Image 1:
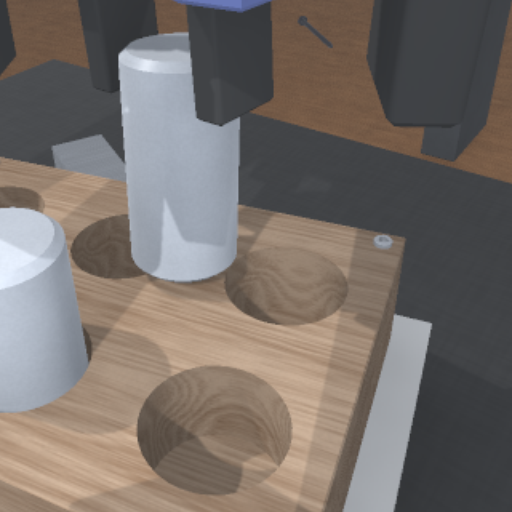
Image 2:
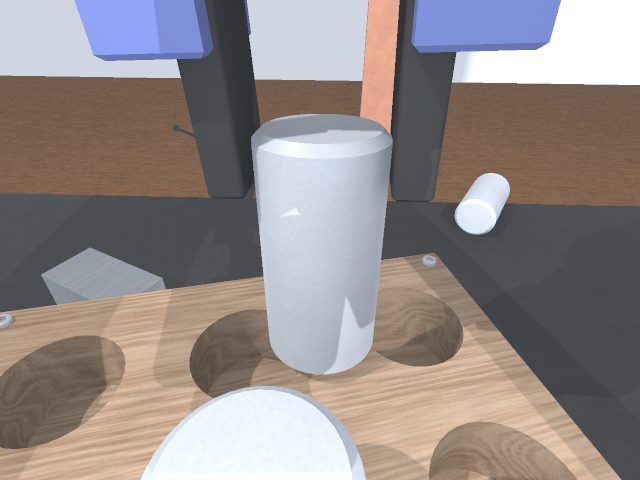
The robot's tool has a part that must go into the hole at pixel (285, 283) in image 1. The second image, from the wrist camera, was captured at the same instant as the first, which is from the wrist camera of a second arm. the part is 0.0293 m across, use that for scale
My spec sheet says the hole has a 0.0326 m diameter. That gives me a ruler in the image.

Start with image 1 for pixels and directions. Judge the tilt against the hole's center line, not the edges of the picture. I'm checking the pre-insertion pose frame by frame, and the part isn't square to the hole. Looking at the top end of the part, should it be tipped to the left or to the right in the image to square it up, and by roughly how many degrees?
To the left, about 2°
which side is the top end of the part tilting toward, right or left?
right
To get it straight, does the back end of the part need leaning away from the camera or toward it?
Toward the camera
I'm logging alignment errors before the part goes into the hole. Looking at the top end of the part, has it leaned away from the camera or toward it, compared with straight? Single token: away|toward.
away
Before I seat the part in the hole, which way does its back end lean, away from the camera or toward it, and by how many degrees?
Away from the camera, by 4 degrees.
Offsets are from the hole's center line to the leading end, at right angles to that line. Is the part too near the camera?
No
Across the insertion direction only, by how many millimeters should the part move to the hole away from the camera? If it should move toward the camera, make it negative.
-9 mm
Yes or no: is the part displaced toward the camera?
No
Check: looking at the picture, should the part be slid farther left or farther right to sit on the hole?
Farther right
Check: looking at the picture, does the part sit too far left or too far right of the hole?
Too far left
